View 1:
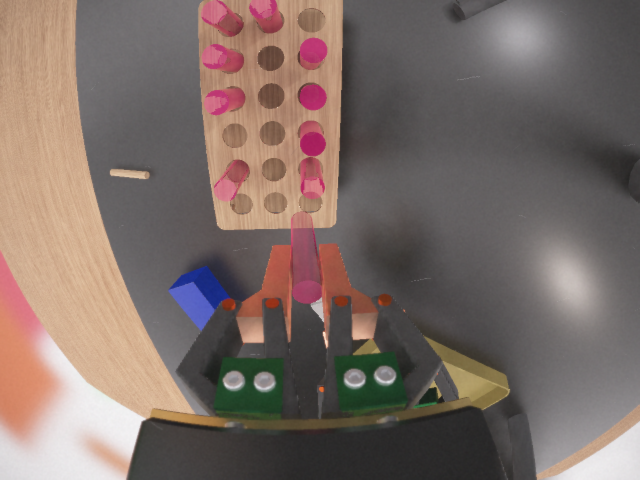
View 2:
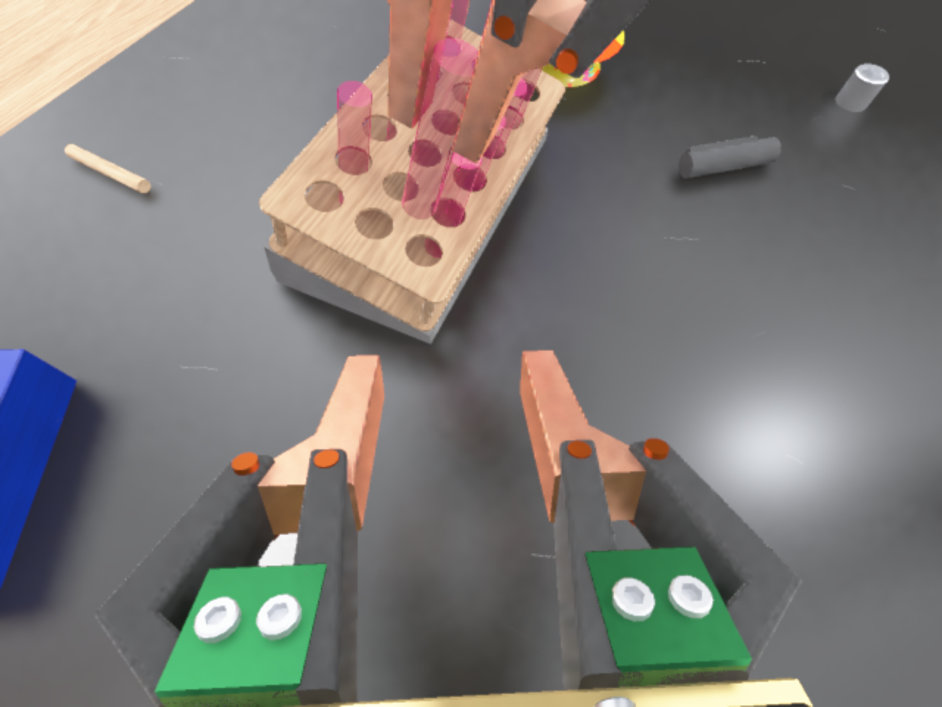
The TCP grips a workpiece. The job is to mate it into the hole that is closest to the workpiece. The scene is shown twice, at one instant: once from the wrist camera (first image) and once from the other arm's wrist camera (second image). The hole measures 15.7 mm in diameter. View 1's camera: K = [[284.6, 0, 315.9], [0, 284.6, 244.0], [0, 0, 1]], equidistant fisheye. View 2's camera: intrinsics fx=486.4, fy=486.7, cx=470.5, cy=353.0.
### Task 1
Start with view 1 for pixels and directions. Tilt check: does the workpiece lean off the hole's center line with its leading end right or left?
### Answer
Left
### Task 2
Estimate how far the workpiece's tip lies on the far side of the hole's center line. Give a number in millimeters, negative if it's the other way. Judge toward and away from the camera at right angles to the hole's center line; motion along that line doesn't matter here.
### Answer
+0.3
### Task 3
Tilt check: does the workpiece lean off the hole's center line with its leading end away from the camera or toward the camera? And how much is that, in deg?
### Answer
0.7° toward
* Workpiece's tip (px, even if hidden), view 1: (301, 220)
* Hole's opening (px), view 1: (310, 202)
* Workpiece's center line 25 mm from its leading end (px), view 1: (303, 243)
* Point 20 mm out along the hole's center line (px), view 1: (311, 215)
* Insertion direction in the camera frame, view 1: [-0.05, -0.53, 0.85]
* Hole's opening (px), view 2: (424, 250)
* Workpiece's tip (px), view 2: (418, 206)
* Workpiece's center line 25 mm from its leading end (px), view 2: (431, 158)
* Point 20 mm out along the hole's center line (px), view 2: (431, 221)
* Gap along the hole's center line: 24.8 mm
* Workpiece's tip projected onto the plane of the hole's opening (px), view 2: (410, 244)
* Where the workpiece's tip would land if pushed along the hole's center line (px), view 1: (301, 203)
